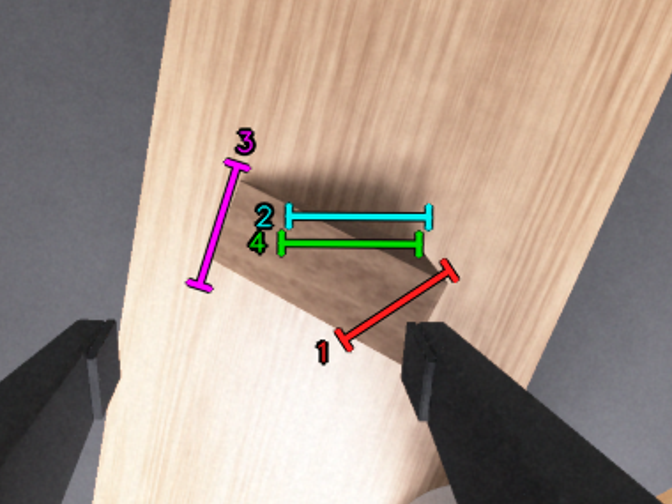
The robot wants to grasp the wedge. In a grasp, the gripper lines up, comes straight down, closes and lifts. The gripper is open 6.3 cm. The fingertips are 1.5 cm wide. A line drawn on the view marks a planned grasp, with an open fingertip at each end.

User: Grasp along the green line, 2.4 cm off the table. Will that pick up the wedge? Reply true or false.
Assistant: false
